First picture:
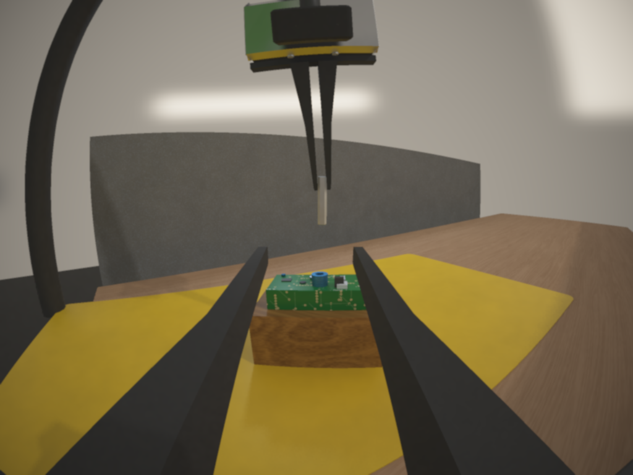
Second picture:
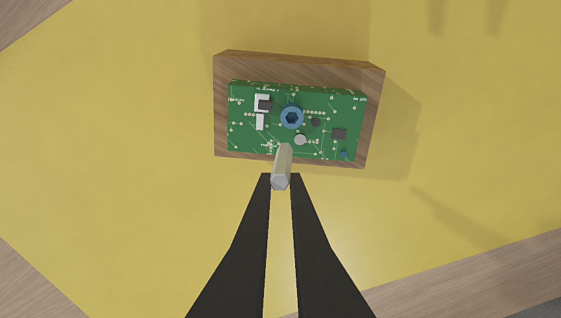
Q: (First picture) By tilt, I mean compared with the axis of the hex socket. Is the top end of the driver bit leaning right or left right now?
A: Right
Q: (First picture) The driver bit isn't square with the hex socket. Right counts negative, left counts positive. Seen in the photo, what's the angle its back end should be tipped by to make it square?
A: 2°
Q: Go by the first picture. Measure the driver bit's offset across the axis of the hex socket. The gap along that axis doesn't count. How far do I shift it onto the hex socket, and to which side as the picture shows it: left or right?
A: 3.0 mm to the left
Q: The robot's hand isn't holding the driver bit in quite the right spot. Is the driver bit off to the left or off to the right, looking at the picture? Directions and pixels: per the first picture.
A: It's off to the right.
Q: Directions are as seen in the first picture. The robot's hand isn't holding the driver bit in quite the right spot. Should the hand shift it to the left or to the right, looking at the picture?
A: It should shift it to the left.
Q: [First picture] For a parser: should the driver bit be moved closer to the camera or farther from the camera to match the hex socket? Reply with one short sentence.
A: It should be moved closer to the camera.
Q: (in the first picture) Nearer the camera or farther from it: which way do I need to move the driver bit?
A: Nearer the camera.
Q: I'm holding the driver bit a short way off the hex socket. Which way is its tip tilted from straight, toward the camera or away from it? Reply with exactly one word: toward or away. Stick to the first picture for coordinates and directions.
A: away
